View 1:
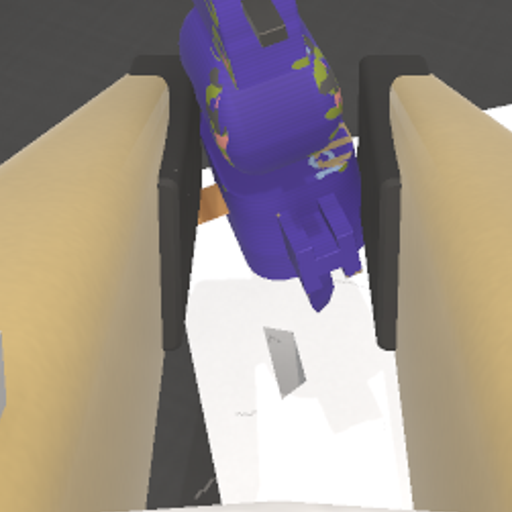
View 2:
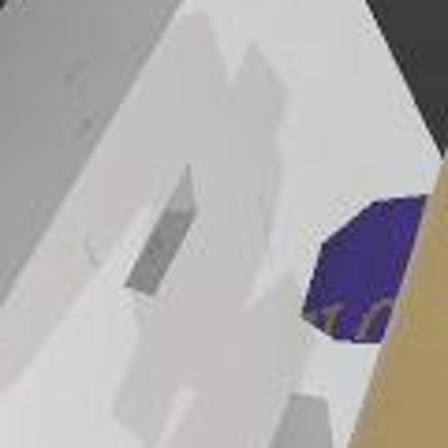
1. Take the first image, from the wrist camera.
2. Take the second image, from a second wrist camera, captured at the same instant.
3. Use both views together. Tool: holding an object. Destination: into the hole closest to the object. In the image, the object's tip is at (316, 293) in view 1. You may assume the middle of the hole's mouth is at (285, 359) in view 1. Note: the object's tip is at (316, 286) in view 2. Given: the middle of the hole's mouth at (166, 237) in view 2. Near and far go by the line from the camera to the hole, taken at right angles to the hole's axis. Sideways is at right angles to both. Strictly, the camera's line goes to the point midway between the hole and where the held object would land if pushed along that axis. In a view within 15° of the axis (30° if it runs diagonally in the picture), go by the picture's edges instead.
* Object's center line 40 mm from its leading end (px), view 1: (247, 36)
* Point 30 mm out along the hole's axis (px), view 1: (264, 191)
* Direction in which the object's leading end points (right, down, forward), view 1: [0.19, 0.75, 0.63]
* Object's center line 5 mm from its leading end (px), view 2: (373, 280)
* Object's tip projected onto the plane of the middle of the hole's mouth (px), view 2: (188, 283)
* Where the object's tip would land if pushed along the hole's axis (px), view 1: (322, 353)

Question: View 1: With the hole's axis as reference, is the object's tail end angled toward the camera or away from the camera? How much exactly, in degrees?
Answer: Away, 1°

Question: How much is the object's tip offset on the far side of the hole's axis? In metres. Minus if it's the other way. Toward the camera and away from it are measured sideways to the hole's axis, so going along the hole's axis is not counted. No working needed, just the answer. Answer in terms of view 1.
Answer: 0.000

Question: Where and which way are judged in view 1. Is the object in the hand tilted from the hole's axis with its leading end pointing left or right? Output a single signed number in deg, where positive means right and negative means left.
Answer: 6

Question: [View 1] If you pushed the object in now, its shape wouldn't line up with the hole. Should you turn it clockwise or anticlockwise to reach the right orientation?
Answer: Turn it clockwise.

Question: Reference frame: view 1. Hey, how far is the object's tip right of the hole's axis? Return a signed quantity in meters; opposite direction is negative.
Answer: 0.005

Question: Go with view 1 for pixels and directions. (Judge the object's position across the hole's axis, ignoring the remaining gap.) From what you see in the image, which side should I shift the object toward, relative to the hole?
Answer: The left
